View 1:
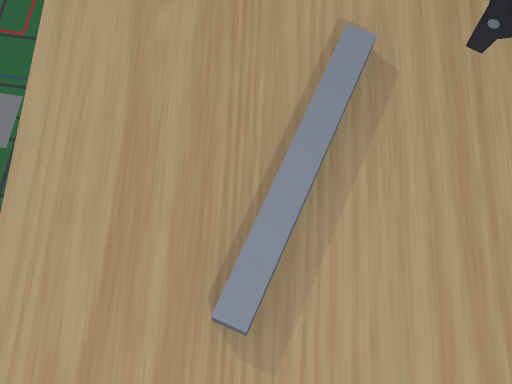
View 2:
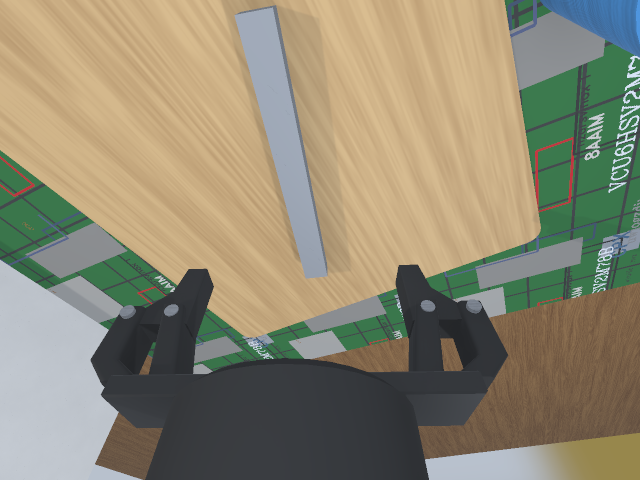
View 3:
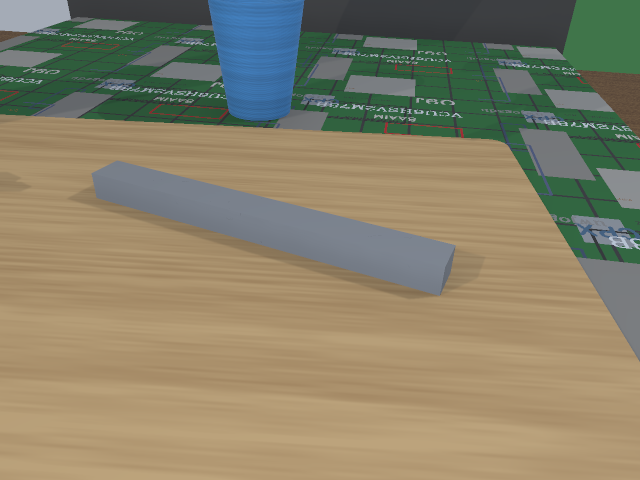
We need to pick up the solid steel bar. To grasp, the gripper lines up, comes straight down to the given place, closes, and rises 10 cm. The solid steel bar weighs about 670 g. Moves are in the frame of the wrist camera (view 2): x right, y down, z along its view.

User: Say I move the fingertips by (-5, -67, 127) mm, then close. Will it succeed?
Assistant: Yes.

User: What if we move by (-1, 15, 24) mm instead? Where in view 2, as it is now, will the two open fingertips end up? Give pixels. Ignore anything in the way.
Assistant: (226, 304) and (383, 301)

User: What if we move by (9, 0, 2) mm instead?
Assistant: (234, 277) and (417, 274)

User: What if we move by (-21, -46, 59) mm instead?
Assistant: (210, 188) and (336, 185)

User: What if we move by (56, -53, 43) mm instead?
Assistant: (340, 170) and (480, 166)

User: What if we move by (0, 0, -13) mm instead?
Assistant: (197, 282) and (406, 279)

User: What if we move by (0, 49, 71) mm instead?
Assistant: (249, 342) and (369, 340)

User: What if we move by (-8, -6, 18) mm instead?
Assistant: (206, 261) and (369, 258)

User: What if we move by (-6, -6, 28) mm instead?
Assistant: (218, 258) and (370, 255)
